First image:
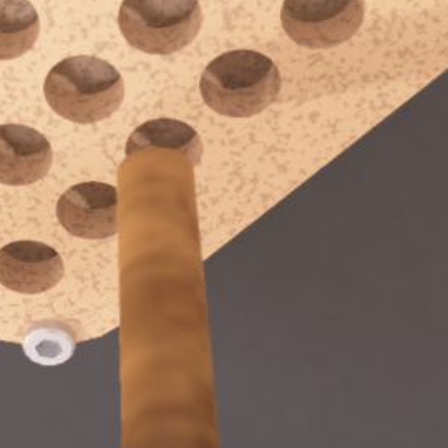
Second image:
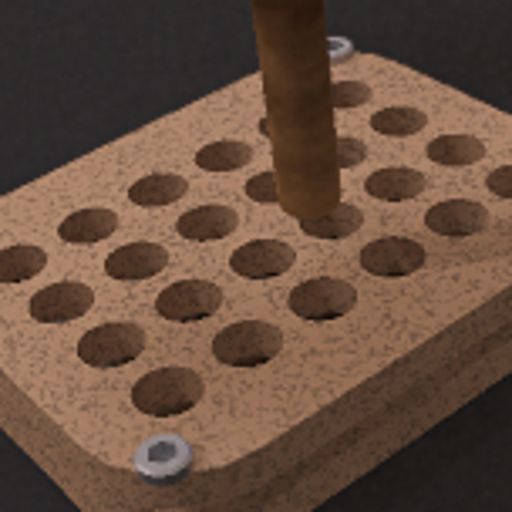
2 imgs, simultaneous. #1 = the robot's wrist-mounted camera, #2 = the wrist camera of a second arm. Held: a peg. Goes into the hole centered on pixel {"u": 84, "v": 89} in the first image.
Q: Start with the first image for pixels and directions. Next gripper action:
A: Swing the peg's back end 10° toward the camera, pivoting on its tip. Move the peg 7.8 mm left and 2.6 mm toward the camera. Then guide it straight in.
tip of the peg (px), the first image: [155, 171]
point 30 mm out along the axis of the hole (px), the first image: [73, 272]
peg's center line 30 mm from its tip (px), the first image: [170, 431]
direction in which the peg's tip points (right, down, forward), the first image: [-0.03, -0.68, 0.73]
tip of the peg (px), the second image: [309, 199]
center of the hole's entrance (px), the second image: [262, 258]
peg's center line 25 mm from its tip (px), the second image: [292, 43]
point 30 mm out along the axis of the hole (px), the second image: [237, 63]
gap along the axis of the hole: 11.6 mm
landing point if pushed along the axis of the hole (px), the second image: [317, 271]
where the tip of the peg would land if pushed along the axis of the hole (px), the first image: [152, 109]
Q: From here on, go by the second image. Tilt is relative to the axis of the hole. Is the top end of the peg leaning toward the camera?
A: Yes
